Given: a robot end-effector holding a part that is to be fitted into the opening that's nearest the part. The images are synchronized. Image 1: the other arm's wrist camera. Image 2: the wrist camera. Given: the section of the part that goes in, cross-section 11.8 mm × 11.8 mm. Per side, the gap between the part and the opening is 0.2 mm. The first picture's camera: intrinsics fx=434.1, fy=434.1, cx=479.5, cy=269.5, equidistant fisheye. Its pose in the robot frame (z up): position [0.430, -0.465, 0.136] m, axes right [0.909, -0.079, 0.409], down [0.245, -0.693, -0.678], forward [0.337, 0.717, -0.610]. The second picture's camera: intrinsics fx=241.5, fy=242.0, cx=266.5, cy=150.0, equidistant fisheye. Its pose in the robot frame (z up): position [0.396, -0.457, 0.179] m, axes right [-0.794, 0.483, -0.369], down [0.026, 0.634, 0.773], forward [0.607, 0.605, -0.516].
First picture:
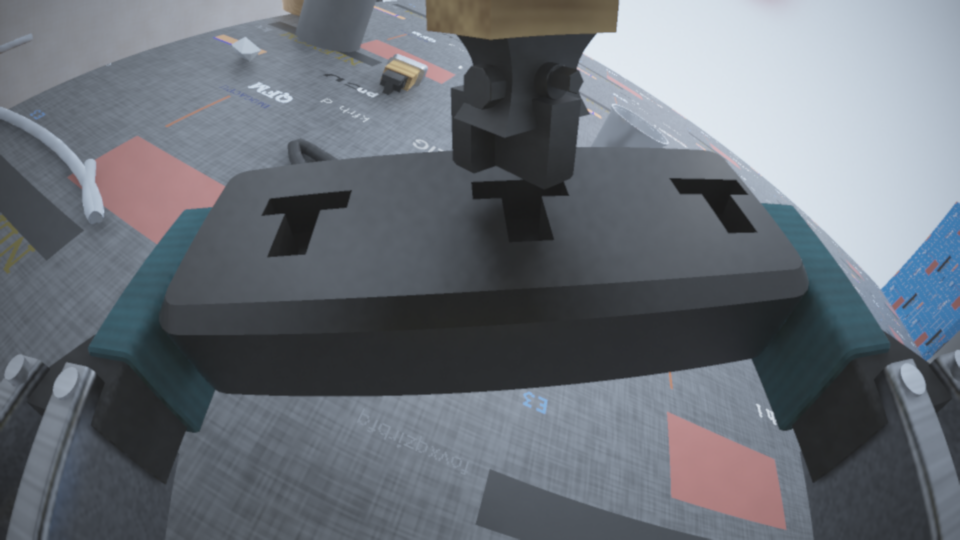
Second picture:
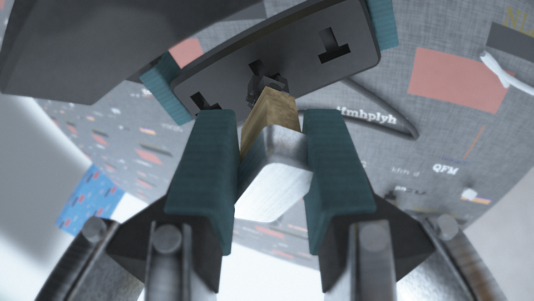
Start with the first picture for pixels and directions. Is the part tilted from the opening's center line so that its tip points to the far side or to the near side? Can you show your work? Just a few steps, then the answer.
Tip at (522, 167)
10 mm back along its center line: (526, 86)
If it were straight, that would be at (525, 89)
The difference has a component of 4.2 px to the far side
At about 3.25 px/mm, that's 4.2 / 3.25 = 1.3 mm
Its back end leans asin(1.3 / 10) = 7° that way, so its tip points to the near side
Answer: Near side
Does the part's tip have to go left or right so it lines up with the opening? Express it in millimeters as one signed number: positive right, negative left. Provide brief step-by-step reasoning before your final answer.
Tip at (522, 167), opening at (524, 207)
Gap along the axis ≈ 4.1 mm
Pushed straight in, it lands at (520, 195)
Its miss has a component of 4.1 px left
Scale that way ≈ 8.12 px/mm
Offset = 4.1 / 8.12 = 0.5 mm
Answer: 0.5
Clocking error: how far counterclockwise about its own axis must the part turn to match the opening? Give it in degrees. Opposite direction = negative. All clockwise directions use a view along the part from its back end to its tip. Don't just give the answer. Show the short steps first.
Across its tip, its midline runs from (491, 153) to (557, 184)
Matched to the opening, that would run from (515, 149) to (529, 188)
So it's rolled about 36° counterclockwise
Answer: -36
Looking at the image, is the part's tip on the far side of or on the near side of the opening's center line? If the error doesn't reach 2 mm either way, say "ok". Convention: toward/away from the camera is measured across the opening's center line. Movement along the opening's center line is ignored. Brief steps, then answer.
The first picture: tip at (522, 167), opening at (524, 207)
The second picture: tip at (265, 84), opening at (261, 74)
Let g be the gap along the axis, d the offset away from the first picture's camera, and s the offset to the right in the first picture
s ≈ -0.5 mm
In the first picture it looks 4.8 mm out along the axis: 0.8 g + 0.6 d = 4.8
In the second picture it looks 3.7 mm out along the axis: 0.41 g + 0.85 d + 0.34 s = 3.7
Solving: g = 4.1 mm, d = 2.6 mm
Answer: Far side
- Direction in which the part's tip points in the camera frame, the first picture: [0.00, 0.79, 0.62]
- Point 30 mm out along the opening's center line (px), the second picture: (259, 119)
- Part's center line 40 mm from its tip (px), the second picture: (269, 175)
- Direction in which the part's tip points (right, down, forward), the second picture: [-0.03, -0.76, 0.65]
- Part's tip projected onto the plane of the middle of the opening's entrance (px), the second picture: (265, 79)
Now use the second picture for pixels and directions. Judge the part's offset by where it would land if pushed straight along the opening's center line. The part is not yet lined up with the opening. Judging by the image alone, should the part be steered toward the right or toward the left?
Toward the left
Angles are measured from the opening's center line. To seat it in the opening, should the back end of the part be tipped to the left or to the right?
left
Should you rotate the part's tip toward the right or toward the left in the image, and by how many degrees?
Toward the right, 3°
